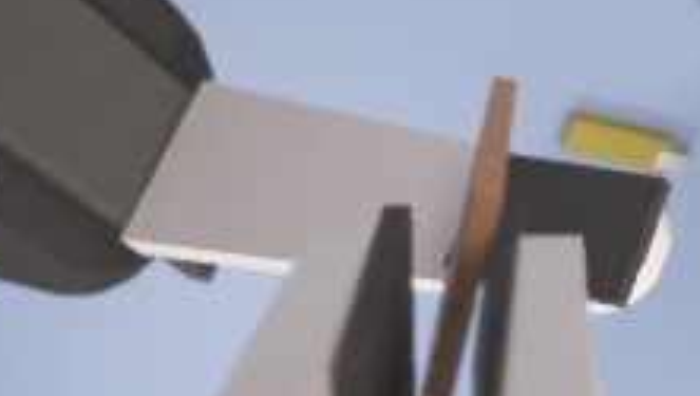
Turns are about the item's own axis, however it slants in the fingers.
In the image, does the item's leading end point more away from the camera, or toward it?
away
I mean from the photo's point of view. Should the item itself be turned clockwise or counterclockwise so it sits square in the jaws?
counterclockwise
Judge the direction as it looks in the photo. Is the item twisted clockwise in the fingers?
yes
